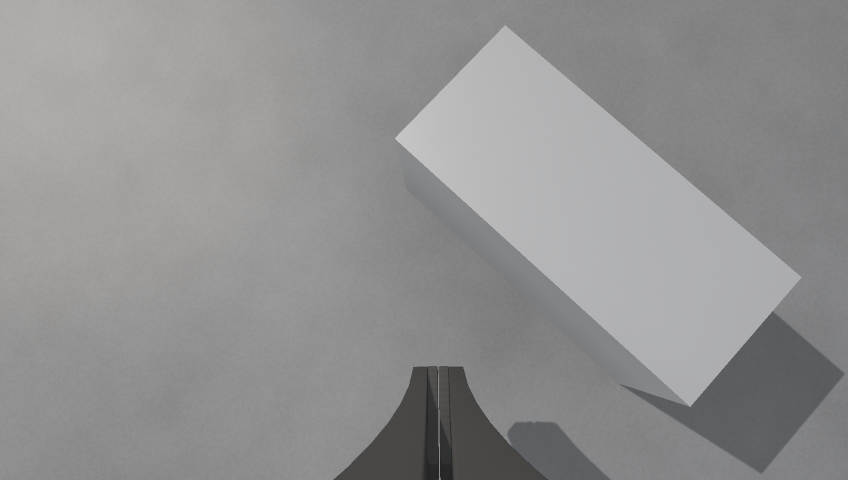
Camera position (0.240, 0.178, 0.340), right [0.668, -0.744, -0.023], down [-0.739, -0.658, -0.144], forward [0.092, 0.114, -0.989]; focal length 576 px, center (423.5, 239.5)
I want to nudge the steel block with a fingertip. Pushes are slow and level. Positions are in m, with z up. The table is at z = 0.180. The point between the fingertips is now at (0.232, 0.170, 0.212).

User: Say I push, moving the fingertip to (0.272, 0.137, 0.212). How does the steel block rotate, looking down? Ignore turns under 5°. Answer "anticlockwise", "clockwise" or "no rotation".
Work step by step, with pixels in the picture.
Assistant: The push goes from (438, 373) to (677, 335).
In the picture, it goes mostly right.
The center of mass is at (567, 225). Projected to the push's height, it's at (577, 217).
The push's line passes below the center of mass.
Pushing right, below the center of mass, turns it counterclockwise.
Answer: anticlockwise
